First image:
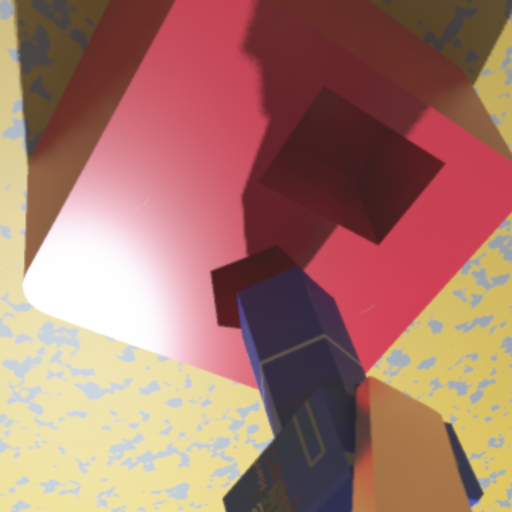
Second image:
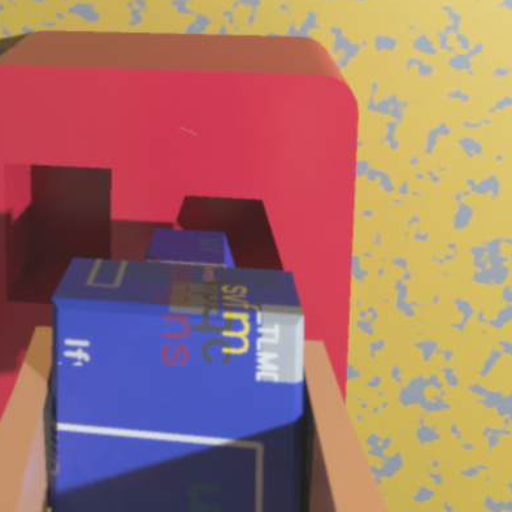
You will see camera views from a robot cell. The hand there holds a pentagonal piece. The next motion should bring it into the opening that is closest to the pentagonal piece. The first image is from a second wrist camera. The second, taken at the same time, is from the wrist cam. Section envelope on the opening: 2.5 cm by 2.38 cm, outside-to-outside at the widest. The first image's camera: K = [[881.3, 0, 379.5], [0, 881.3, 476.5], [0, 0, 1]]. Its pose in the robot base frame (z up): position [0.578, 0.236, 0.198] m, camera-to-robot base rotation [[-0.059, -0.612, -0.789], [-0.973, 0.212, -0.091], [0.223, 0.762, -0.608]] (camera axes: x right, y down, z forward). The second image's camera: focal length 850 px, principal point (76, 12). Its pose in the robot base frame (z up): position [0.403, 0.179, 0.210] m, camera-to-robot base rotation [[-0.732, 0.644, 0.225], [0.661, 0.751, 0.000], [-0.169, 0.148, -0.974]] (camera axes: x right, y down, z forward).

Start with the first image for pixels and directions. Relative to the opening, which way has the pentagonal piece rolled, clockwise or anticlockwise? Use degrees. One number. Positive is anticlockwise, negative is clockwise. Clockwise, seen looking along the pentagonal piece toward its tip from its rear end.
0
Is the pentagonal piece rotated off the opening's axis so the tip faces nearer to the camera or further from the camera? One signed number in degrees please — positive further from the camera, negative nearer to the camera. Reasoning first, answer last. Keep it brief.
If it were straight, the pentagonal piece would be seen about 40° from end-on
It's seen about 45° from end-on
Its rear end leans 45 - 40 = 5° further from the camera, so its tip points nearer to the camera
Answer: -5
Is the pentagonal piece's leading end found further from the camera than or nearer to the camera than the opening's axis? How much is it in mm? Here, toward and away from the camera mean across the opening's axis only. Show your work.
The first image: tip at (281, 305), opening at (262, 293)
The second image: tip at (188, 275), opening at (222, 246)
Let g be the gap along the axis, d the offset away from the first image's camera, and s the offset to the right in the first image
s ≈ 3.5 mm
In the first image it looks 3.0 mm out along the axis: 0.63 g + 0.77 d - 0.01 s = 3.0
In the second image it looks 5.6 mm out along the axis: 0.4 g - 0.61 d - 0.68 s = 5.6
Solving: g = 11.5 mm, d = -5.5 mm
Answer: Nearer, 5.5 mm
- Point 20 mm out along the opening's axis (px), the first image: (276, 355)
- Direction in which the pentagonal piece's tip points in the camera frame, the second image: [0.16, -0.03, 0.99]
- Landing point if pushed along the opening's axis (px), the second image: (190, 250)
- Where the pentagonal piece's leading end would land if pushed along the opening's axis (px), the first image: (273, 271)
